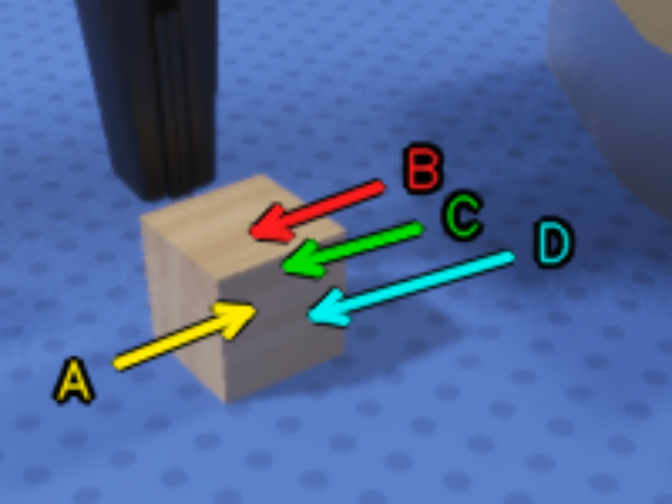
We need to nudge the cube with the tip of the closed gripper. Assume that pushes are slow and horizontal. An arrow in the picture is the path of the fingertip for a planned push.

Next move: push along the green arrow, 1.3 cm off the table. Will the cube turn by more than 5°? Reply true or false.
false
